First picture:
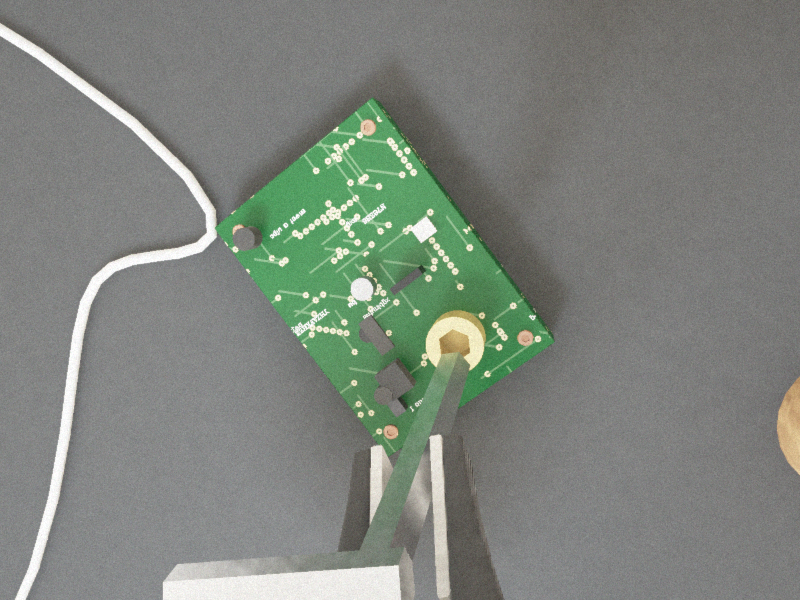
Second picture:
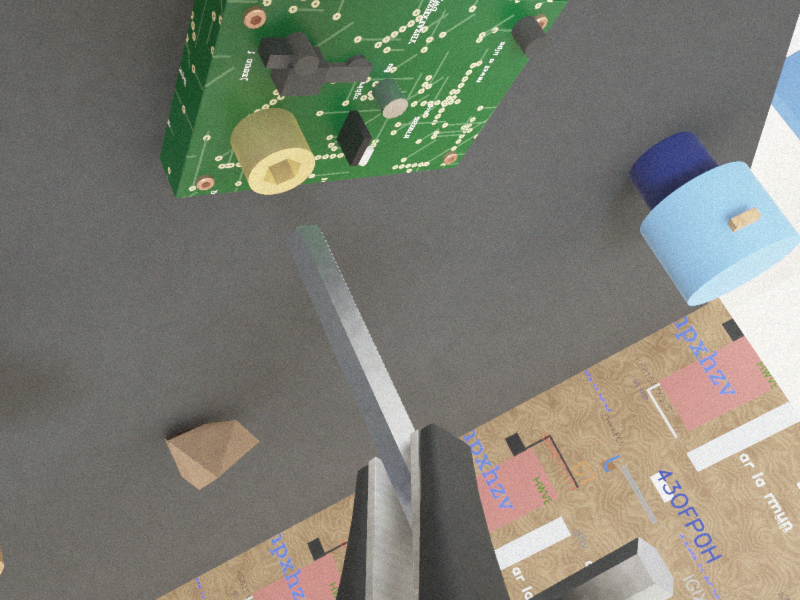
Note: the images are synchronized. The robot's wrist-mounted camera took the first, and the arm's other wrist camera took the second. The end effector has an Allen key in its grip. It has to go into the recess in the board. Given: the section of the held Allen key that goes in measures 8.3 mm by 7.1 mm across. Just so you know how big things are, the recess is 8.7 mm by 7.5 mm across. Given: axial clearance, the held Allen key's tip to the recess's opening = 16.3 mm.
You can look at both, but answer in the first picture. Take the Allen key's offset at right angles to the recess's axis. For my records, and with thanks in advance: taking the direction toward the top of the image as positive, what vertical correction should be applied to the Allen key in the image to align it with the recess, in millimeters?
+1.6 mm

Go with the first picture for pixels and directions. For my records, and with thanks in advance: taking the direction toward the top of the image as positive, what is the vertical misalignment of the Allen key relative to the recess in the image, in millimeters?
-1.6 mm

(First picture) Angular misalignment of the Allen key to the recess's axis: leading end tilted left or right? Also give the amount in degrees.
2 deg right

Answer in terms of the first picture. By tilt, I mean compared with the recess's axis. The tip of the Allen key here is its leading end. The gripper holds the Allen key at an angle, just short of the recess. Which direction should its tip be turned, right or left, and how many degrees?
Left, 2 degrees

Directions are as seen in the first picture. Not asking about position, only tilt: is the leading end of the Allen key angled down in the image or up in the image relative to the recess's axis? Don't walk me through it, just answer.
Up

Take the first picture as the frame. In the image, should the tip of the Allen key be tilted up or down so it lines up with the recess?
down
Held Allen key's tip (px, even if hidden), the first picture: [453, 366]
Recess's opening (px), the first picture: [454, 345]
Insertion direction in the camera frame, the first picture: [0.16, -0.15, 0.98]
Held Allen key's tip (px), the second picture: [303, 235]
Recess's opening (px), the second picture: [282, 172]
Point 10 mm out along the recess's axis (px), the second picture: [300, 210]
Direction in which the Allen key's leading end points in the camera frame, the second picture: [-0.40, -0.79, 0.46]
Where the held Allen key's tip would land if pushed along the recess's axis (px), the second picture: [274, 172]
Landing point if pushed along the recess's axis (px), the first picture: [458, 352]
